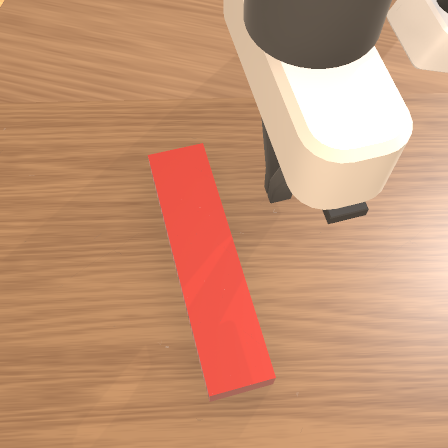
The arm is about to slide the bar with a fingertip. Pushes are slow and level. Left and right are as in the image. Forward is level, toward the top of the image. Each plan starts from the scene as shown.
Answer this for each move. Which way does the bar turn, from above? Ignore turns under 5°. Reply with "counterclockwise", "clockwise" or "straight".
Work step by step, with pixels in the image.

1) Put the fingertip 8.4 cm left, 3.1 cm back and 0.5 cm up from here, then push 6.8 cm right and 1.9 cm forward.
Center of mass: (206, 261)
Path: (134, 232) to (252, 205)
Looking along the push, its line passes 2.7 cm left of the center of mass.
Pushing on the left turns it clockwise.
Answer: clockwise

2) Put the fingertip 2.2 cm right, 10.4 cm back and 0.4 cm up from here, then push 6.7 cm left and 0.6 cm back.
Center of mass: (206, 261)
Path: (328, 361) to (199, 372)
Looking along the push, its line passes 6.2 cm left of the center of mass.
Pushing on the left turns it clockwise.
Answer: clockwise

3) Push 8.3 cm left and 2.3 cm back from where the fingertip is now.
Center of mass: (206, 261)
Path: (277, 191) to (138, 224)
Looking along the push, its line passes 3.4 cm right of the center of mass.
Pushing on the right turns it counterclockwise.
Answer: counterclockwise

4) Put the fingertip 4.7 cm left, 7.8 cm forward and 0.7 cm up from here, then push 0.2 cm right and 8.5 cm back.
Center of mass: (206, 261)
Path: (202, 84) to (203, 196)
Looking along the push, its line passes 0.1 cm right of the center of mass.
That leaves almost no lever to turn it.
Answer: straight

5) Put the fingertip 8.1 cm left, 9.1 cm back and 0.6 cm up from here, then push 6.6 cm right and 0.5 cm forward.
Center of mass: (206, 261)
Path: (133, 334) to (258, 326)
Looking along the push, its line passes 4.0 cm right of the center of mass.
Pushing on the right turns it counterclockwise.
Answer: counterclockwise

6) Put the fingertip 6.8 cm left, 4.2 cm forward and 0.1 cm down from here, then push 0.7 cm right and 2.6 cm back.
Center of mass: (206, 261)
Path: (169, 135) to (179, 169)
The line of the push goes through the center of mass.
That leaves almost no lever to turn it.
Answer: straight
